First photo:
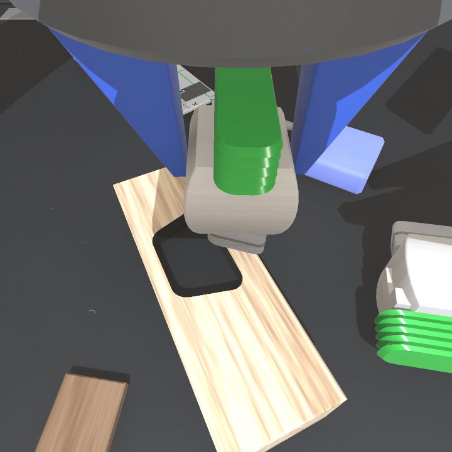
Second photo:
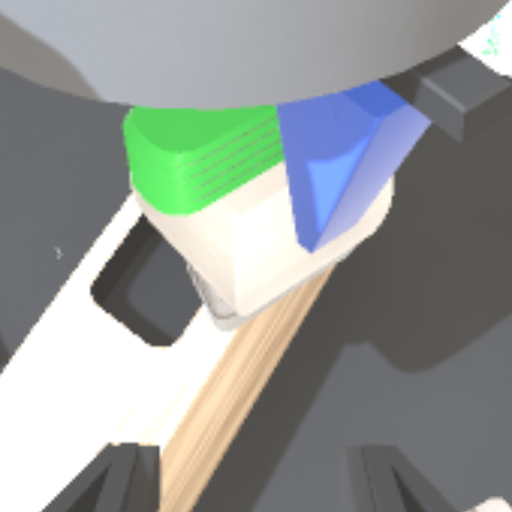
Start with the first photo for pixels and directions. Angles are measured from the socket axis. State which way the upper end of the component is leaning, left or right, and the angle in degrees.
Right, 3 degrees
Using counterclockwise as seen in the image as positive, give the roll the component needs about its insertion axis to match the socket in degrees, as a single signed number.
25
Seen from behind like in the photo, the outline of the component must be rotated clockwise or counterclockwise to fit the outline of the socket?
counterclockwise
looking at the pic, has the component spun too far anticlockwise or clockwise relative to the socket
clockwise
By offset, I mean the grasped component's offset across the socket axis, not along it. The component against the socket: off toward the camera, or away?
away
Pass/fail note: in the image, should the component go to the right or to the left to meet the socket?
To the left
